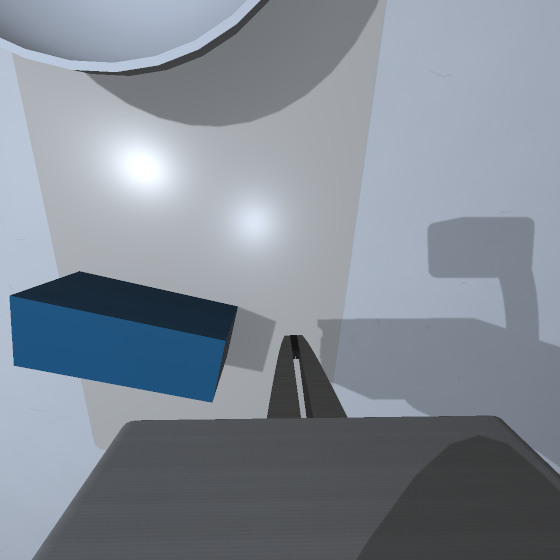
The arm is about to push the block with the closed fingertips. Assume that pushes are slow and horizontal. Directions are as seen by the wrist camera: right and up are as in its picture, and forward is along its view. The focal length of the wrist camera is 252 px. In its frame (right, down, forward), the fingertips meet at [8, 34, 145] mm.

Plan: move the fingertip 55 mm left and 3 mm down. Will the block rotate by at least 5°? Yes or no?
No

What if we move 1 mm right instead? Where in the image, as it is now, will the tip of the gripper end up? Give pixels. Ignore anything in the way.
[295, 338]

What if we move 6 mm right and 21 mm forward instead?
[300, 331]
